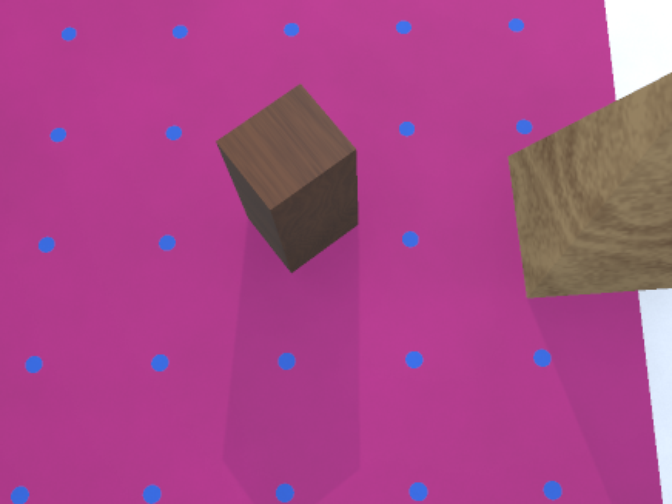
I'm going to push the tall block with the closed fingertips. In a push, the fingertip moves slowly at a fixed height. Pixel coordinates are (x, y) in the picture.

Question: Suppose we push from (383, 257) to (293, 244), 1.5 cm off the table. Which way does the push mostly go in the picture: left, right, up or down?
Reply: left

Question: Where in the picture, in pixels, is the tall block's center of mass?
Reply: (295, 187)

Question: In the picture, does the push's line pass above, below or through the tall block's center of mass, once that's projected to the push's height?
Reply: Below it

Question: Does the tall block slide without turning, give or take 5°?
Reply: No.
